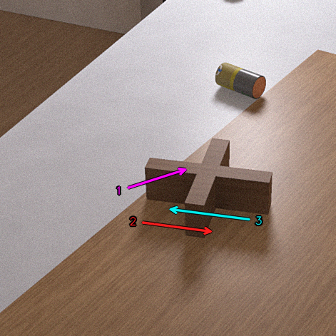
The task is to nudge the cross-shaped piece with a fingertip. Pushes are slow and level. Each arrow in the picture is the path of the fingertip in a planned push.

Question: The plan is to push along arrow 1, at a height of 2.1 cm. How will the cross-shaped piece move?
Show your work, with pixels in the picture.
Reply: The push goes from (128, 187) to (185, 169).
In the picture, it goes mostly right.
The center of mass is at (208, 185).
The push's line passes above the center of mass.
Pushing right, above the center of mass, turns it clockwise.
Answer: It slides, and turns clockwise by about 25° (seen from above).
